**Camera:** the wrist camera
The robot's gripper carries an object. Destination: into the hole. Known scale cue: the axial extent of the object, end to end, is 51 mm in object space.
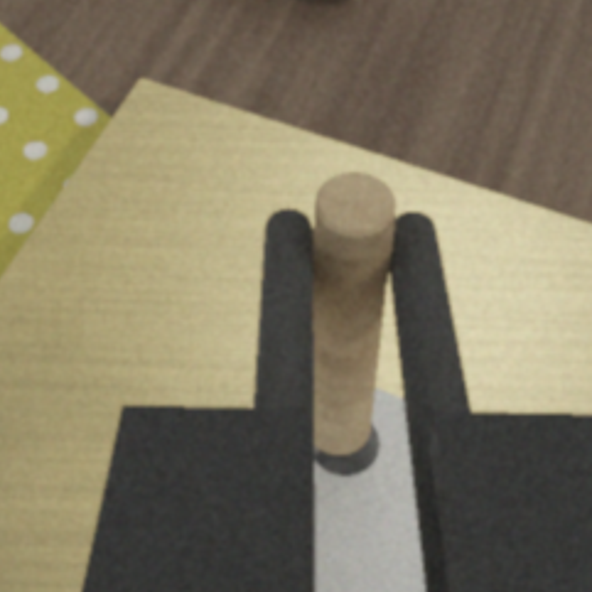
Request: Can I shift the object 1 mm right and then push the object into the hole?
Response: Yes. It's already straight, so go ahead.
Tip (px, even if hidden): x=338, y=426
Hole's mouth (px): x=344, y=442
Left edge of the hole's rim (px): x=309, y=439
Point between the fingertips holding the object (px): x=349, y=237
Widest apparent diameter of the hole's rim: 71 px
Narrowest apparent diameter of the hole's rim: 65 px
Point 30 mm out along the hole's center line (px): x=354, y=325
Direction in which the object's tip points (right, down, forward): [-0.03, 0.70, 0.71]
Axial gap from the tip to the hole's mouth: 4 mm
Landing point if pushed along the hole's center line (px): x=337, y=440
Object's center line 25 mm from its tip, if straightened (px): x=346, y=327
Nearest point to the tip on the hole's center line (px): x=345, y=428
